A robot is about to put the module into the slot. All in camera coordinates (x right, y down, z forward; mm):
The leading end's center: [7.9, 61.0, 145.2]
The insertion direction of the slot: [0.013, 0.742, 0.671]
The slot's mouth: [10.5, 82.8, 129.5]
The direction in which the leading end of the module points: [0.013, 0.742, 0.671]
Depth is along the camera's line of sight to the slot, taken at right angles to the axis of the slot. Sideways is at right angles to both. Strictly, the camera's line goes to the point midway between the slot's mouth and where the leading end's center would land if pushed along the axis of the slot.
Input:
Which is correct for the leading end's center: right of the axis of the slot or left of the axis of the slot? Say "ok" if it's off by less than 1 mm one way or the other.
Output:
left
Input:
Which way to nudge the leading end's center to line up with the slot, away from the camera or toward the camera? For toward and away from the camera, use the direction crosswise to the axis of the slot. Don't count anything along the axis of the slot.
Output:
toward
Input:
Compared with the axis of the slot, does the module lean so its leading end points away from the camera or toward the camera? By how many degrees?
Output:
0°
